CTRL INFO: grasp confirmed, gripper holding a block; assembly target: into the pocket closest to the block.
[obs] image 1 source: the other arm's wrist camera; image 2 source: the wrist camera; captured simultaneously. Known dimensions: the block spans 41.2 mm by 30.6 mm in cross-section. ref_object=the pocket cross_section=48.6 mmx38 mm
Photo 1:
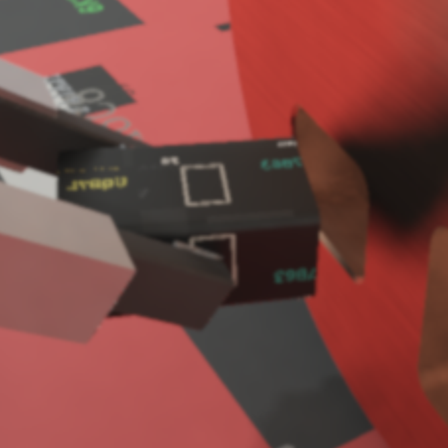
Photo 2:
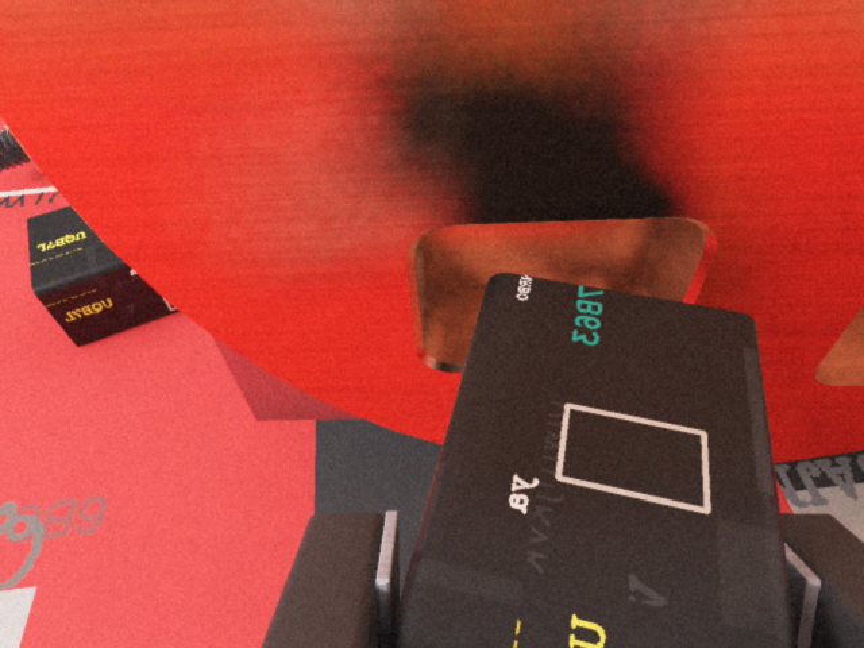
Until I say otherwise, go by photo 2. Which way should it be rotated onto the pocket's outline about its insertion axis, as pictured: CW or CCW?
CCW

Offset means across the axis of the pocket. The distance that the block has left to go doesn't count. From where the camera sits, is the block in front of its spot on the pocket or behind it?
behind

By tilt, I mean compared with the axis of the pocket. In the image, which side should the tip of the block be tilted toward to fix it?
Left

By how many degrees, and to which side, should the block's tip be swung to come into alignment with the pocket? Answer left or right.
13.0 degrees, left

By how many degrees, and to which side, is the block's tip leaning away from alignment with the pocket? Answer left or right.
13.0 degrees, right

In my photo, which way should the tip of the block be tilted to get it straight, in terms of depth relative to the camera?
Toward the camera

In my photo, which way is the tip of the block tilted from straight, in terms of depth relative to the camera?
Away from the camera

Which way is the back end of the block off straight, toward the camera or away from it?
Toward the camera, by 5.5°.

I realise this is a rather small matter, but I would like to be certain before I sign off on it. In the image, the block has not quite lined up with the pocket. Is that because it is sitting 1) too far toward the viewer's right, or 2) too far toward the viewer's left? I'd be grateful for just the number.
1

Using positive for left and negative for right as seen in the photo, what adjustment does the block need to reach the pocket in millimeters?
+6.8 mm
